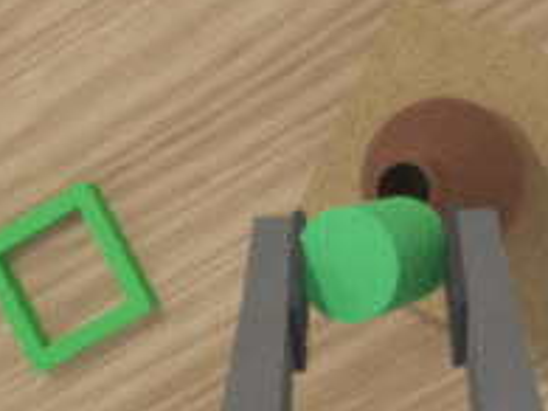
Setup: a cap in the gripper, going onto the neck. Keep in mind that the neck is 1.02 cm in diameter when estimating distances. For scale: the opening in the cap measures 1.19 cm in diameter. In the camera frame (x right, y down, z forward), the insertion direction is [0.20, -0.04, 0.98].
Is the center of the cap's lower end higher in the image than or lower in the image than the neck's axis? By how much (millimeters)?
8.8 mm lower

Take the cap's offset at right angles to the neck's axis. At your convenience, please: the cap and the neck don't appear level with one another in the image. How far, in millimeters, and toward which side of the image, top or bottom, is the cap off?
Toward the bottom, 8.8 mm

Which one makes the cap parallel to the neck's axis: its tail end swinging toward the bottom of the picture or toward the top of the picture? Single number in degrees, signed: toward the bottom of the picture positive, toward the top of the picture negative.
-2

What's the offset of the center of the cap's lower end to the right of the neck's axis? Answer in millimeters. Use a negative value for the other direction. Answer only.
0.5

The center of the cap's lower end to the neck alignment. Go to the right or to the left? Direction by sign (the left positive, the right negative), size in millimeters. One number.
0.5

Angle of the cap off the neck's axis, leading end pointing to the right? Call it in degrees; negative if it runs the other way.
16

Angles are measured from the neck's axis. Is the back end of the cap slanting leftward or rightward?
It slants leftward.

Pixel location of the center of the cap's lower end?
[402, 250]

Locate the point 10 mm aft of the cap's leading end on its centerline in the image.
[371, 258]

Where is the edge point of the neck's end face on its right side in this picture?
[437, 190]

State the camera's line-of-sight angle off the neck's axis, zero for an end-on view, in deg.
10

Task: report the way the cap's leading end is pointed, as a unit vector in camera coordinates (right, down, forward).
[0.47, -0.07, 0.88]

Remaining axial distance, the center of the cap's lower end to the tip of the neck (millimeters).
Unclear when looking along the axis: probably 0 to 9 mm. A look from the side would help.

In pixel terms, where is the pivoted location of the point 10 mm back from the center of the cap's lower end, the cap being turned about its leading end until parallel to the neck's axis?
[390, 257]

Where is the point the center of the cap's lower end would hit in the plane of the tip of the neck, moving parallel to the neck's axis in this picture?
[407, 247]
